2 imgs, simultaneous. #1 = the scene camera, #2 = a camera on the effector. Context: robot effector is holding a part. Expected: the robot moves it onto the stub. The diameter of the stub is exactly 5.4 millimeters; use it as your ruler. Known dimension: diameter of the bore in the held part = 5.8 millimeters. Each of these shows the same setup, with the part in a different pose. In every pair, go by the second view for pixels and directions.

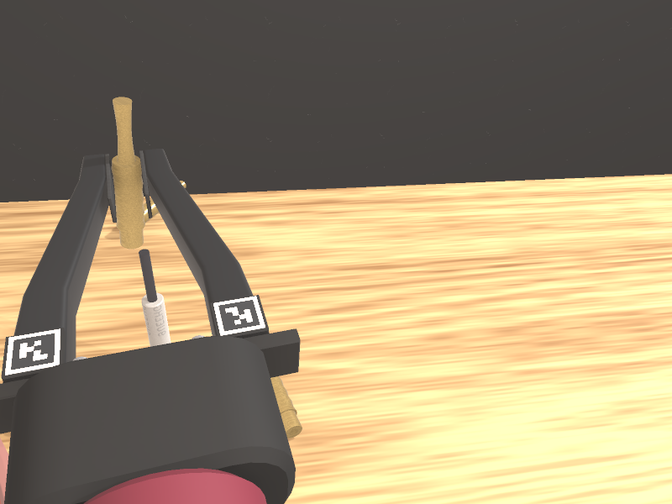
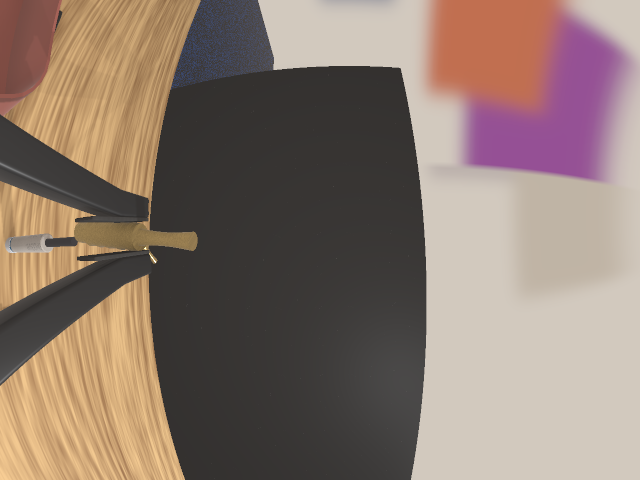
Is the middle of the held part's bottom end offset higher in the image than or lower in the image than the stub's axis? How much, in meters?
Higher, 0.005 m
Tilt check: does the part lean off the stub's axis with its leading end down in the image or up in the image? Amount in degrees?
Up, 5 deg
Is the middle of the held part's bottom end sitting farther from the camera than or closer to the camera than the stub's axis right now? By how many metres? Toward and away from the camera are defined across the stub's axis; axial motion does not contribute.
0.000 m
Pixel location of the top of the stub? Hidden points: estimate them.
[74, 241]
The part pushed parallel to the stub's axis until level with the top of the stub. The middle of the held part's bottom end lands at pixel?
[73, 232]
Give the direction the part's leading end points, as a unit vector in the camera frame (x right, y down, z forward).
[-1.00, -0.06, 0.03]

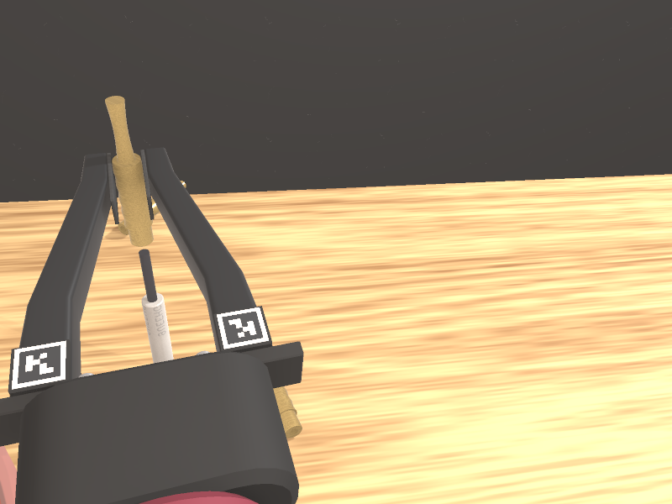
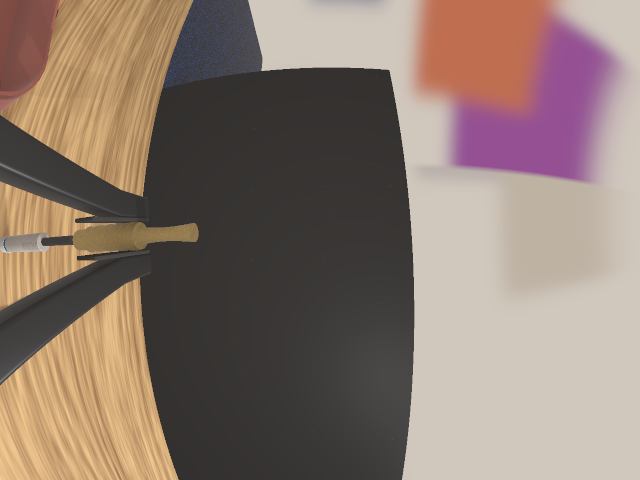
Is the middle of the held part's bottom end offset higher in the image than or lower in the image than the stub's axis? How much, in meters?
0.000 m
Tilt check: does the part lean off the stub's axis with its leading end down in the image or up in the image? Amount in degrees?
Down, 1 deg
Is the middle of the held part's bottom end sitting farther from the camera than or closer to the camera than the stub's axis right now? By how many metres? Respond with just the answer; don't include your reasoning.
Closer, 0.001 m
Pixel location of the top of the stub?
[72, 240]
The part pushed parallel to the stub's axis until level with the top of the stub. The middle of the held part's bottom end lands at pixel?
[70, 240]
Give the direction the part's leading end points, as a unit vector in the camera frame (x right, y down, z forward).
[-1.00, 0.04, 0.01]
